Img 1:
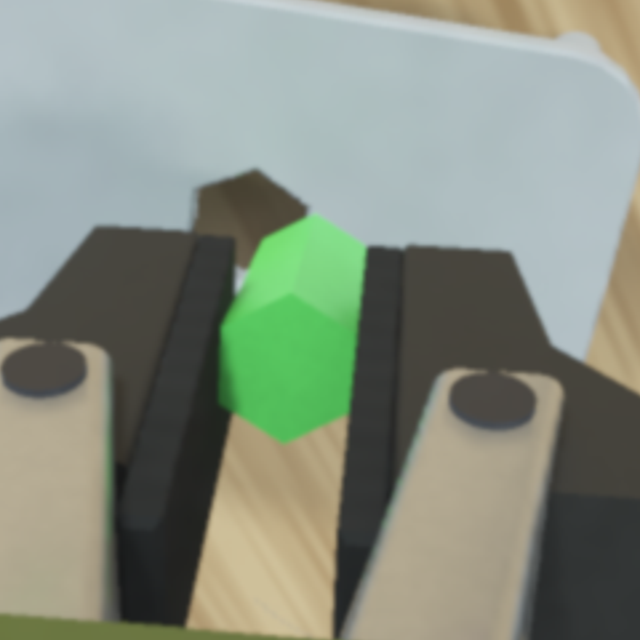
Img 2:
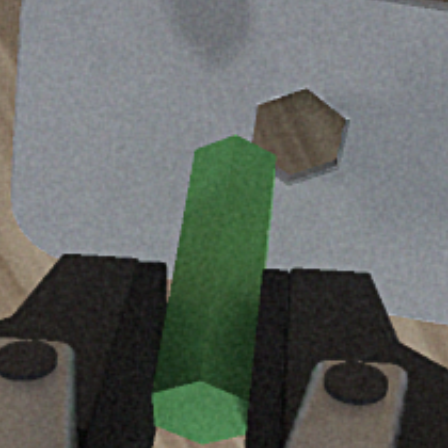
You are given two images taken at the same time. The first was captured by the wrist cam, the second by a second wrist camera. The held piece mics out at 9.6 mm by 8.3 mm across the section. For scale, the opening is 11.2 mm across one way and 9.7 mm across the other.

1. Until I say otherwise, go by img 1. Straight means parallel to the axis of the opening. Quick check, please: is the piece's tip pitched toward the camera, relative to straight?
No
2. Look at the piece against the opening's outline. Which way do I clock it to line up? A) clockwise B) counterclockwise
A
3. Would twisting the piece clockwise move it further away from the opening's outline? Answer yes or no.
No
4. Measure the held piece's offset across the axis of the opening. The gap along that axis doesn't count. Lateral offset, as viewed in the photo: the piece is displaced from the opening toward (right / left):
Right
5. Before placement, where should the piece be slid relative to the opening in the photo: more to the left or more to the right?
It should be slid more to the left.
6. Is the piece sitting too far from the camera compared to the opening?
No
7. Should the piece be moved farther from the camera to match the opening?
Yes
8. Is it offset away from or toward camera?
Toward
